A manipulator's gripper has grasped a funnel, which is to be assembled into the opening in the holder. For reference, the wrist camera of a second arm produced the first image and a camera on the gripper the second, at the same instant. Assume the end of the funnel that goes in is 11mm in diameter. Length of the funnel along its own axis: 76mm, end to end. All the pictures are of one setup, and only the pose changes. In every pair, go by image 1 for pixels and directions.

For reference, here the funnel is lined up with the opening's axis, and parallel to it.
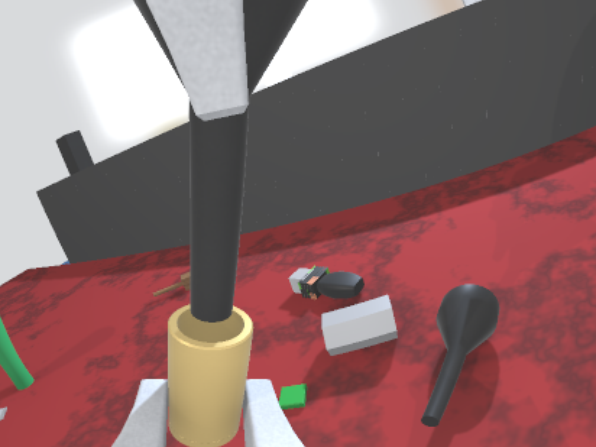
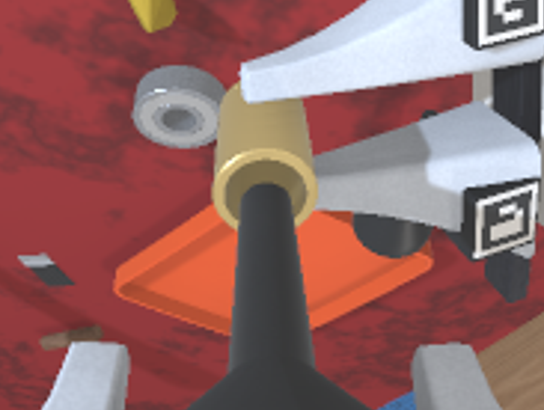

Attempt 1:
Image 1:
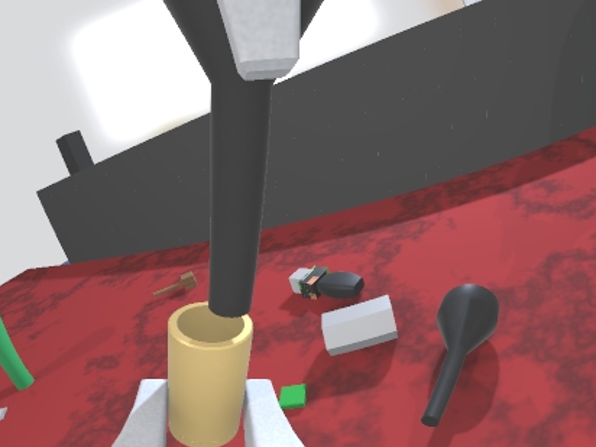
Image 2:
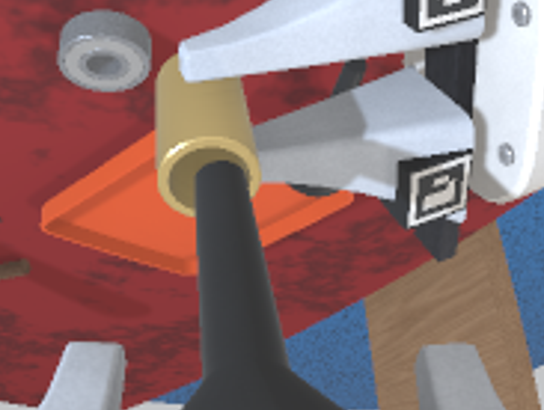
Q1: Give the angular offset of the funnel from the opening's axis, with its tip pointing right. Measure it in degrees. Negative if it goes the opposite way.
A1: -0.3
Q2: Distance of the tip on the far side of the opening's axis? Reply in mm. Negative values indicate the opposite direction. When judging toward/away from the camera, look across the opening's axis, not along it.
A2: -1.3
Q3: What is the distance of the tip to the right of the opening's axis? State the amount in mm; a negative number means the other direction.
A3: 3.7

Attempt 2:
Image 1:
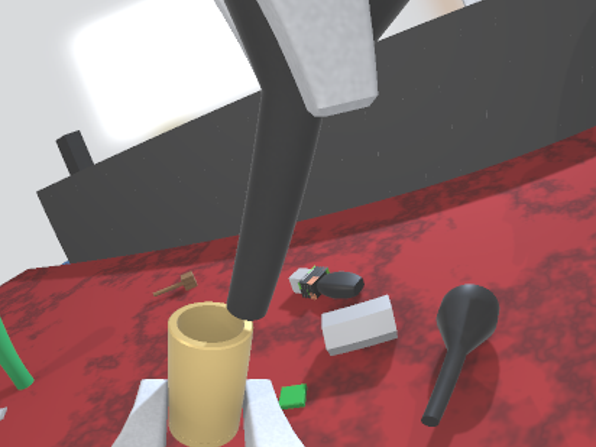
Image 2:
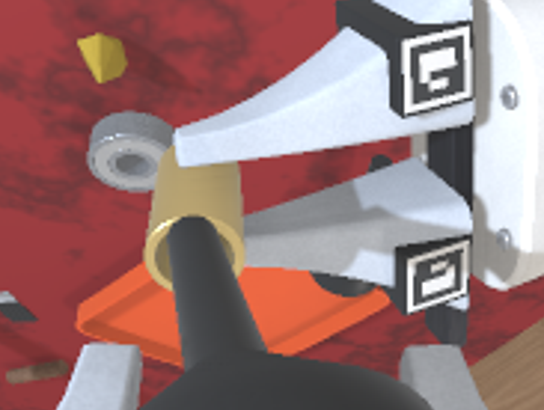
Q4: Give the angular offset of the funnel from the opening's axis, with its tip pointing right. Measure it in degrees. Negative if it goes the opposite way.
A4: -7.1
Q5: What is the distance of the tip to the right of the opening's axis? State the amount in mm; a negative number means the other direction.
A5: 7.4

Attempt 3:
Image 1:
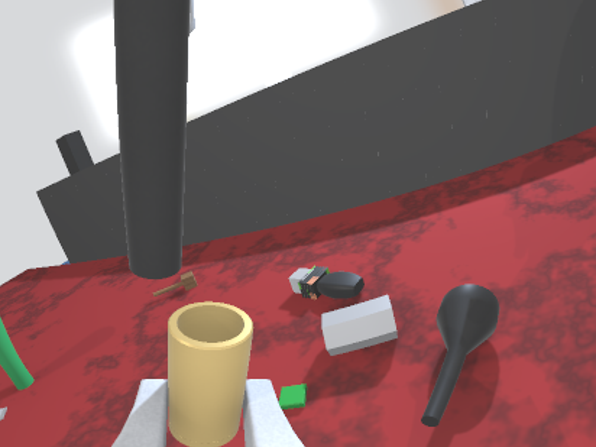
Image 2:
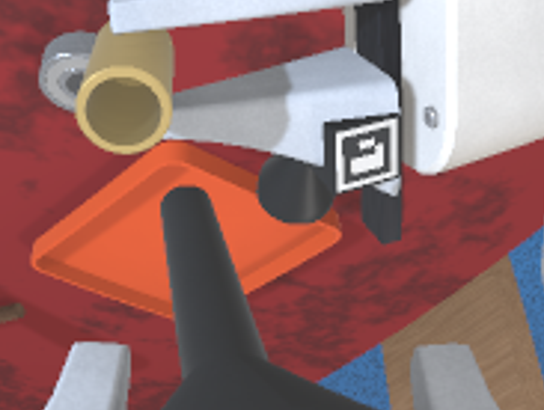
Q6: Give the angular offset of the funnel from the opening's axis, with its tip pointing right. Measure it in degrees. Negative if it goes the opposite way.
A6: 0.3
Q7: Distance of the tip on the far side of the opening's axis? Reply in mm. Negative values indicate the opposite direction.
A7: -10.5
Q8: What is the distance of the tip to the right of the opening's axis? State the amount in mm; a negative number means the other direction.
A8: -10.6

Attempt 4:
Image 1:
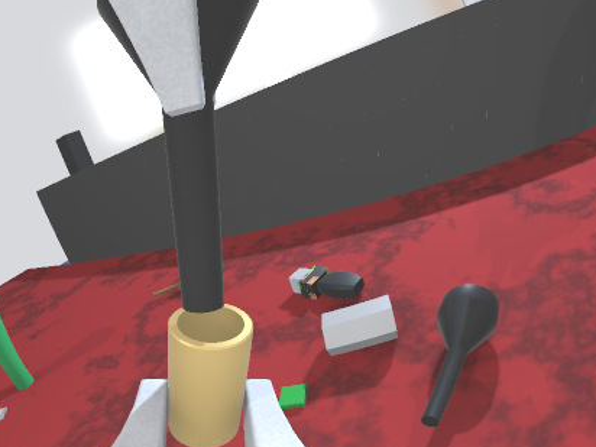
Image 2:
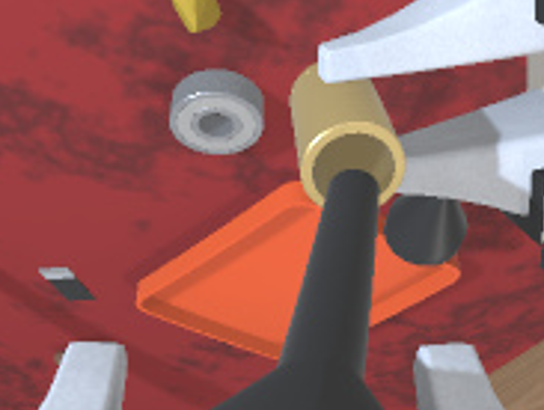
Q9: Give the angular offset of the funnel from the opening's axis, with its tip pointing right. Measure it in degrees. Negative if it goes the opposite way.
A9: 6.3
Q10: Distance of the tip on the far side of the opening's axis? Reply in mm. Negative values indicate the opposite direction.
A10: 0.5
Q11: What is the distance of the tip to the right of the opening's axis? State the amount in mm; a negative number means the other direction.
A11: -1.8
